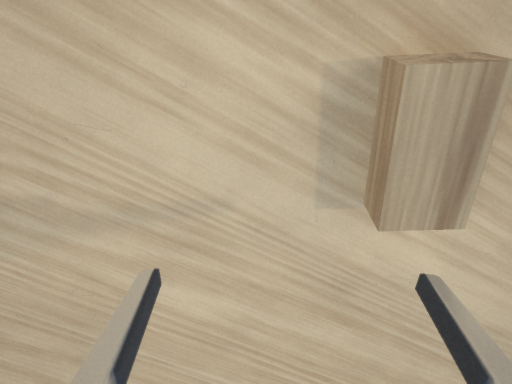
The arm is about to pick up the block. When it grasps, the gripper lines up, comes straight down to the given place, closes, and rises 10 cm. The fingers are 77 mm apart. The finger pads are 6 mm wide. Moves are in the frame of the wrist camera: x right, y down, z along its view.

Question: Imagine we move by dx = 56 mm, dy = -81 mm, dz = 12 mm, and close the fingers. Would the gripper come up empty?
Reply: Yes.

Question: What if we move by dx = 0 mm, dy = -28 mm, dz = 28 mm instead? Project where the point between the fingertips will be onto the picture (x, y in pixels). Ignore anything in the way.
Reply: (281, 185)

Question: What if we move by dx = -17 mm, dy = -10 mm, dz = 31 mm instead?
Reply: (238, 233)
